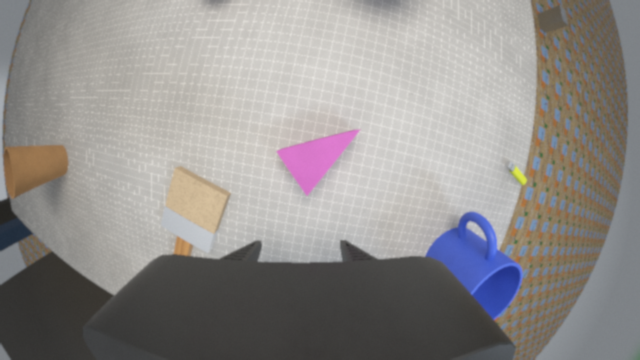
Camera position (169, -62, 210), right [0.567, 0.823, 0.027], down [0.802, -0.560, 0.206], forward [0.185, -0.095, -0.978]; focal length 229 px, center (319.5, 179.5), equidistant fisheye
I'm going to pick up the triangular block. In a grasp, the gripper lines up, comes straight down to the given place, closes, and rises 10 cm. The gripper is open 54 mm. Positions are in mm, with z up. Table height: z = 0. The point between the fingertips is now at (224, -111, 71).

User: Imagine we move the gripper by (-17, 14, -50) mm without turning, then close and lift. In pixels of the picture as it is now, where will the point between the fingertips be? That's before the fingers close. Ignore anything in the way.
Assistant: (305, 193)

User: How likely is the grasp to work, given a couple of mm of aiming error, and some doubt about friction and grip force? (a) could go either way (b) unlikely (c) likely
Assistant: a

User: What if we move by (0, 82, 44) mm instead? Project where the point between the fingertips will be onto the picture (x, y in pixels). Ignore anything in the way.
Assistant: (435, 193)

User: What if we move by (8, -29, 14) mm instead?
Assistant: (272, 281)

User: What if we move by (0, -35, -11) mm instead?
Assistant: (265, 259)

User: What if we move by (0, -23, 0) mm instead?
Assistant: (274, 259)

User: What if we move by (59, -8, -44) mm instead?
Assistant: (332, 271)

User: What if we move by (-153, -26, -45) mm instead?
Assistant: (182, 97)

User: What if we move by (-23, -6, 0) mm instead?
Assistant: (272, 223)

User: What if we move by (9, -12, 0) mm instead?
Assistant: (294, 261)
